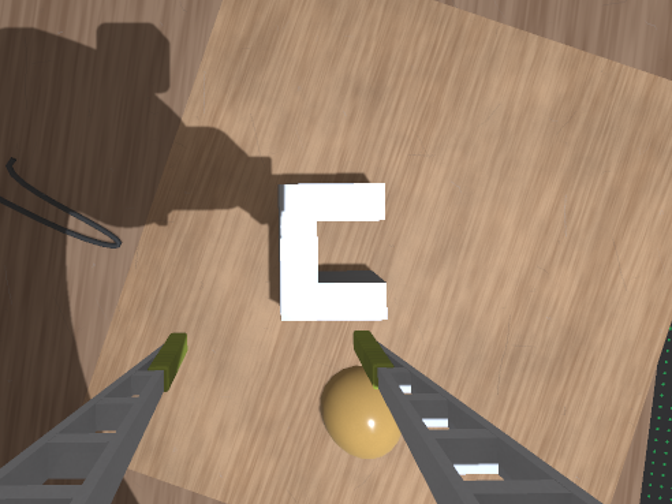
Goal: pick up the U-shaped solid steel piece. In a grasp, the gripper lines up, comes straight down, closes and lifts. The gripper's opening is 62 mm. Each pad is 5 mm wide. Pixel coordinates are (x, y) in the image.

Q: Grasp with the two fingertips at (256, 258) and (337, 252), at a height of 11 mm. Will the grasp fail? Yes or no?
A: No
